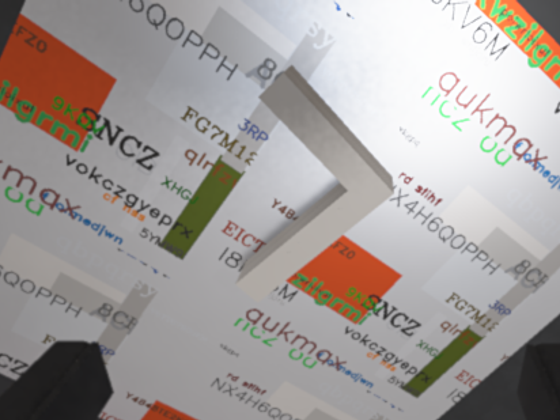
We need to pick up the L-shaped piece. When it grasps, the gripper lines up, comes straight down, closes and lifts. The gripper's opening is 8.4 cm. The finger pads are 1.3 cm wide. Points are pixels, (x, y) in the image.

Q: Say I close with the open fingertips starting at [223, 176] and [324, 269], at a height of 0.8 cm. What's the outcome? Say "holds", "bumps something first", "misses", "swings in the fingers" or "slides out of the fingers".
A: holds
